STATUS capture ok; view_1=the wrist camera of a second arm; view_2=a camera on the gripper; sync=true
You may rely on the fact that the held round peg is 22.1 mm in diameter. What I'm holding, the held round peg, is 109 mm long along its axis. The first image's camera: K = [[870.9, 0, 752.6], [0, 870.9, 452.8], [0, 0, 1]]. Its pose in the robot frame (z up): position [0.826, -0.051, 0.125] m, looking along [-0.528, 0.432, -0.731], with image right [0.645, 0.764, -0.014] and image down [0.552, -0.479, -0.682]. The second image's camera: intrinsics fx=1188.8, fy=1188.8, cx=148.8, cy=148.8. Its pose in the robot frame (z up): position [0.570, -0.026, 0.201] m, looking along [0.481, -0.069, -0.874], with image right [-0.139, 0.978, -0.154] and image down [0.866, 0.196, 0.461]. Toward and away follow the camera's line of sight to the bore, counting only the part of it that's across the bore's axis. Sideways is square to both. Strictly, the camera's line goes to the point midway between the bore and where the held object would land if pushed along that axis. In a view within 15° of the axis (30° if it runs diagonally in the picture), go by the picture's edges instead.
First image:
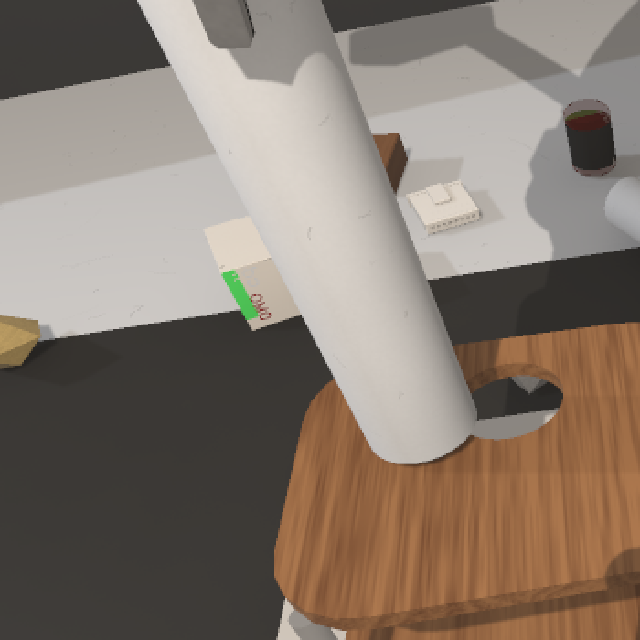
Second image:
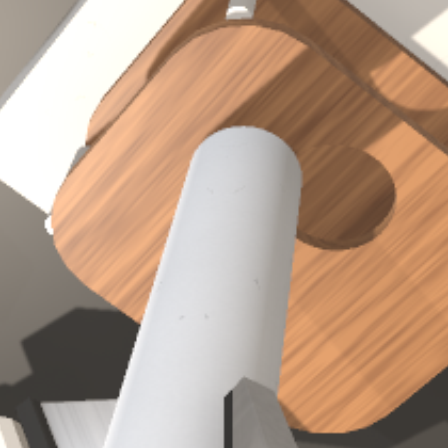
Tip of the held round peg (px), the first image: (426, 431)
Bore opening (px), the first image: (507, 399)
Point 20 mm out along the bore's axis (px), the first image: (485, 326)
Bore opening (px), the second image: (334, 198)
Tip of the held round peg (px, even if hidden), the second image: (246, 173)
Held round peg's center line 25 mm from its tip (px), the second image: (233, 236)
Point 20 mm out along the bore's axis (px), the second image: (332, 253)
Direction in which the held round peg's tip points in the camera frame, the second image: [0.17, -0.43, 0.89]
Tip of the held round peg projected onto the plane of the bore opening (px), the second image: (246, 172)
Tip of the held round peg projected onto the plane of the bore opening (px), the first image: (427, 433)

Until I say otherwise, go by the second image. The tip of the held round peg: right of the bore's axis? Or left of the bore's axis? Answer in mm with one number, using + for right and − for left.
-18

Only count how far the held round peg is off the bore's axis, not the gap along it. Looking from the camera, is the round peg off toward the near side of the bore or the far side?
Near side

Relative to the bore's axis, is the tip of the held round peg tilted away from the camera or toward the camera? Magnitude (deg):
Away, 2°

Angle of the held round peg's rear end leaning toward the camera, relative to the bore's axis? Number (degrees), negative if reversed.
+2
